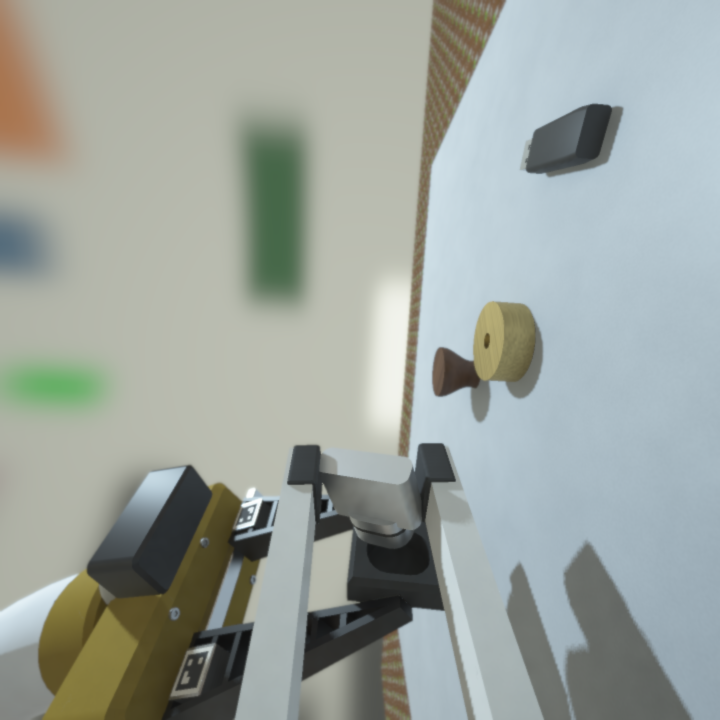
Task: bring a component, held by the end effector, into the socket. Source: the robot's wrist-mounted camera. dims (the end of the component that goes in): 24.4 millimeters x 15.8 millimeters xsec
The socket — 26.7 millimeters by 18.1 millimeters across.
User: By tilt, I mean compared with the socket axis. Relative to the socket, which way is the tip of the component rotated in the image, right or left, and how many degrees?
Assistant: Right, 15 degrees
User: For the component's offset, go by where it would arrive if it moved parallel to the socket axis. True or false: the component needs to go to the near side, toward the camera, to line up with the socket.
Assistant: True
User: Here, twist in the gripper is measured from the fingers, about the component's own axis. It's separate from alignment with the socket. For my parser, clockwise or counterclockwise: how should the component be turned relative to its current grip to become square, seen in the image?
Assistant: counterclockwise
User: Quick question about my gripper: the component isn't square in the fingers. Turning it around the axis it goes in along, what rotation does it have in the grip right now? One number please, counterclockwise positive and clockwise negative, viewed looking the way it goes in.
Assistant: -23°
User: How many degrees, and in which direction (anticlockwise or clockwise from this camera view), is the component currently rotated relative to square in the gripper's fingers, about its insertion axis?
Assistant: 23°, clockwise
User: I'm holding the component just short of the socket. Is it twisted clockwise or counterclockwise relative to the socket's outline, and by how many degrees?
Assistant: Clockwise, 16 degrees.
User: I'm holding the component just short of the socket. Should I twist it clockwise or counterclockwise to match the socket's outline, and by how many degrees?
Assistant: Counterclockwise, 16 degrees.
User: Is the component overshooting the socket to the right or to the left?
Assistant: left
